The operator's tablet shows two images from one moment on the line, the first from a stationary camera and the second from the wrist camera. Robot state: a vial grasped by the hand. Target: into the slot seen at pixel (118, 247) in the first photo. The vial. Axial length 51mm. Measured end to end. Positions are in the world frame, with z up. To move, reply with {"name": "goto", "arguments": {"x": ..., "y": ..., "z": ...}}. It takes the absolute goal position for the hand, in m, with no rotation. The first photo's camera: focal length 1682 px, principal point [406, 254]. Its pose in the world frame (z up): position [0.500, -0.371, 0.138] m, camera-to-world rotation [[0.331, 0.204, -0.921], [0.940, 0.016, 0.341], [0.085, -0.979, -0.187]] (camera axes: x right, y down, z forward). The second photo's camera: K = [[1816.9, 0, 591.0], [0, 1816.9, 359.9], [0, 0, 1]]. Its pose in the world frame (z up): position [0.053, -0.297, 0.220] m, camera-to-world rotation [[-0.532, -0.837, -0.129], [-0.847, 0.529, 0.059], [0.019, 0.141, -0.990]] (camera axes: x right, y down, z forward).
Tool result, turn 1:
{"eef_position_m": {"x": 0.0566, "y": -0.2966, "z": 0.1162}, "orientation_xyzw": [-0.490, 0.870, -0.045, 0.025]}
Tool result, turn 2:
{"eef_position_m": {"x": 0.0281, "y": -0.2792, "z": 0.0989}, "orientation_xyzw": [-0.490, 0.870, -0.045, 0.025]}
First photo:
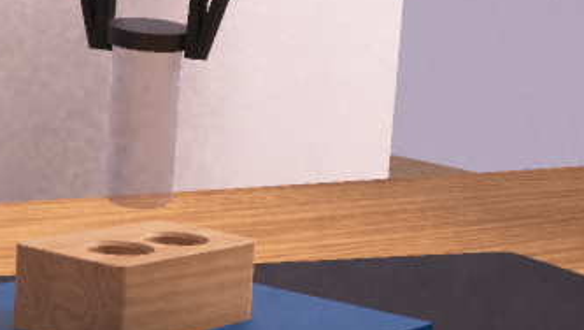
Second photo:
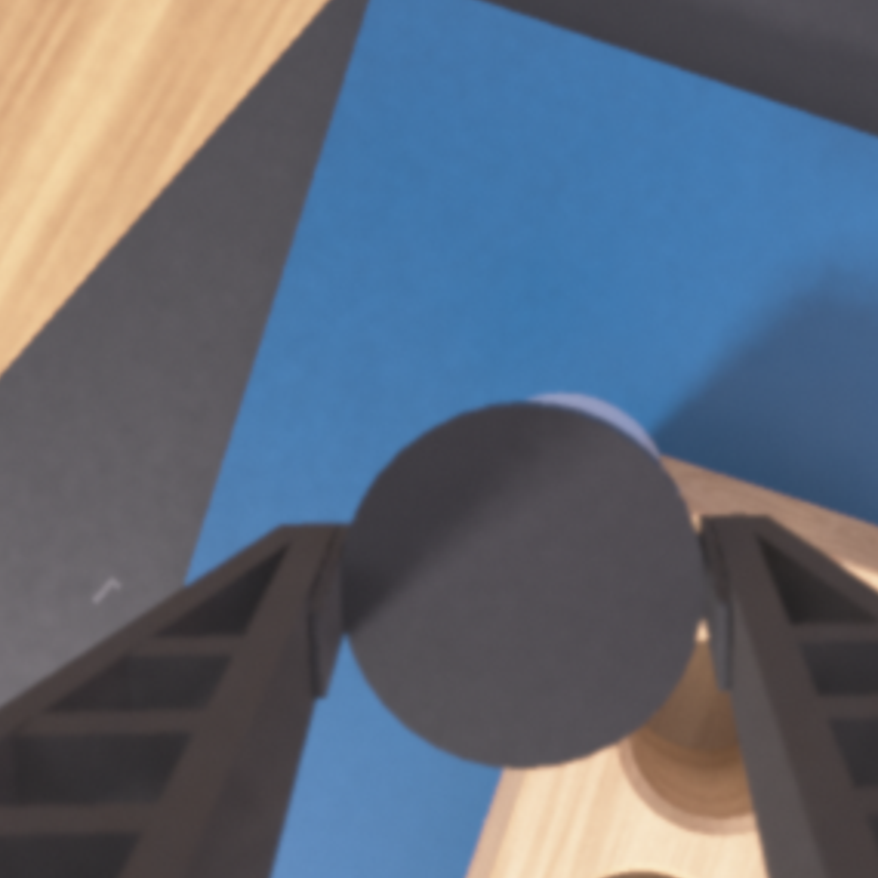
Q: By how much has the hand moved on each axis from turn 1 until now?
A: {"x": -0.0285, "y": 0.0174, "z": -0.0173}
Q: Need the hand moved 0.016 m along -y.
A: {"name": "goto", "arguments": {"x": 0.0281, "y": -0.2952, "z": 0.0989}}
